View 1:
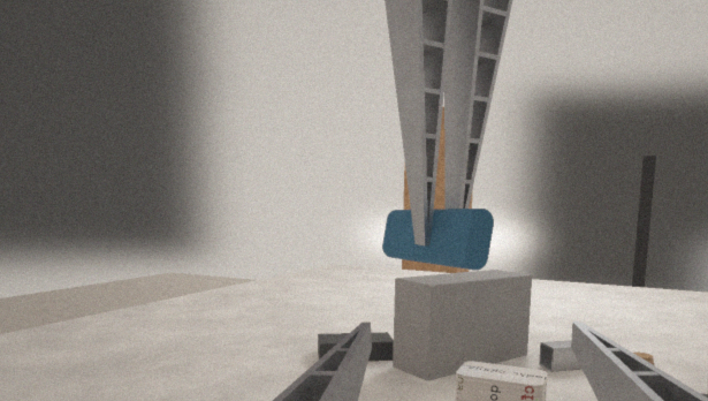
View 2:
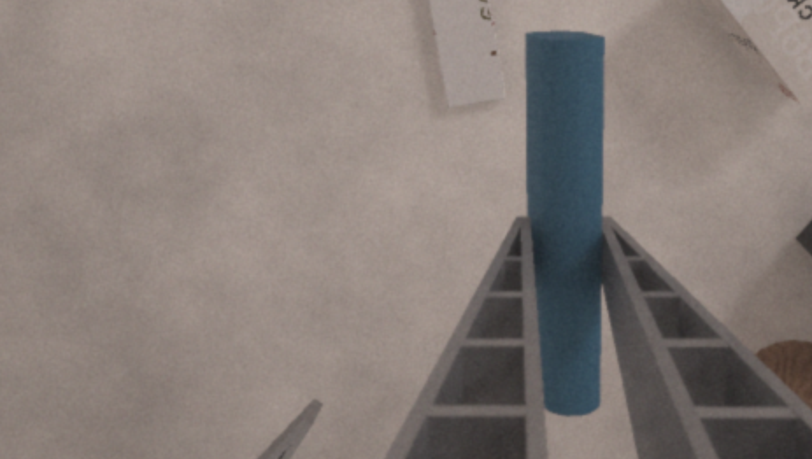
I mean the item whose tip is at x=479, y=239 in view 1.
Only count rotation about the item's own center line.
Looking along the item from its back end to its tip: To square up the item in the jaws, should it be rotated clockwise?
yes
